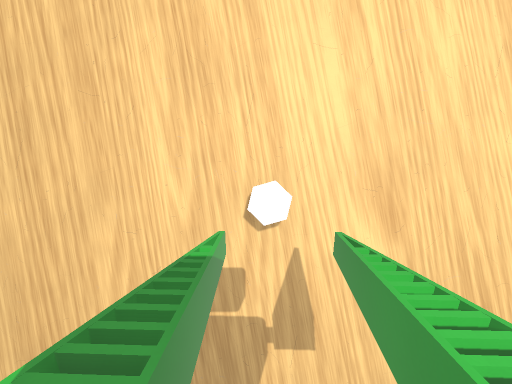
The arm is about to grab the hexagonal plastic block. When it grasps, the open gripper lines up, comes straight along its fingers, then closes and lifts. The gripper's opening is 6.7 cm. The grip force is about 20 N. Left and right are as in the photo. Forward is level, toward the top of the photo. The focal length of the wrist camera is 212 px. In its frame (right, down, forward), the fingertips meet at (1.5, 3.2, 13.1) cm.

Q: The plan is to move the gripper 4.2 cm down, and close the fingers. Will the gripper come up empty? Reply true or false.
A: true
